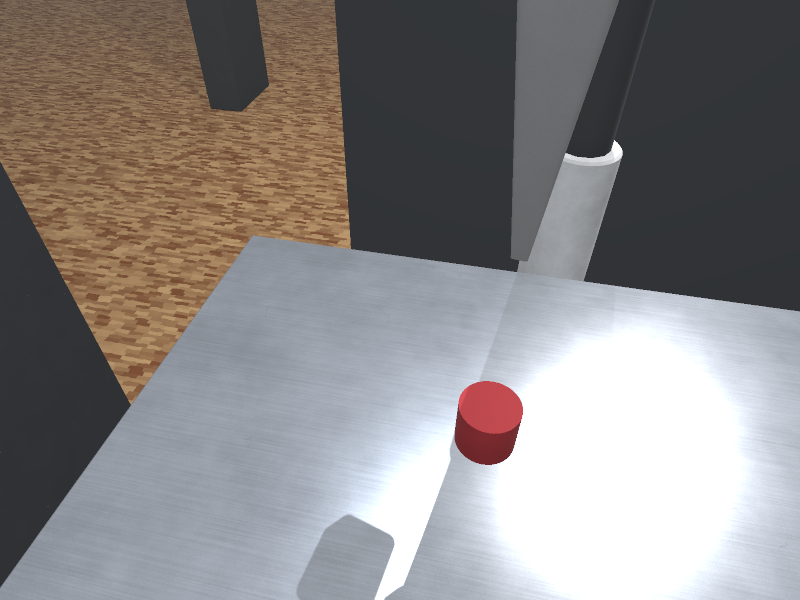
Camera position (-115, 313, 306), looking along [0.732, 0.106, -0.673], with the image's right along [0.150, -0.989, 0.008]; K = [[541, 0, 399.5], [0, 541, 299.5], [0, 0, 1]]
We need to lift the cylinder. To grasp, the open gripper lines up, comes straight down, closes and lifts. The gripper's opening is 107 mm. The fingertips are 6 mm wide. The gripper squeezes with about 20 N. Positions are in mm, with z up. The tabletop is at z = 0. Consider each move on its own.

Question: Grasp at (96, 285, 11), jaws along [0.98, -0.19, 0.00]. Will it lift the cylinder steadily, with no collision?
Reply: Yes.

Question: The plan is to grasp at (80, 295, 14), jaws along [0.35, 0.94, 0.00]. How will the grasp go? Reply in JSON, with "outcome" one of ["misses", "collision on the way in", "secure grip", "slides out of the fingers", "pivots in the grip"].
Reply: {"outcome": "slides out of the fingers"}

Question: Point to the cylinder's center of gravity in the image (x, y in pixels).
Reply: (487, 422)
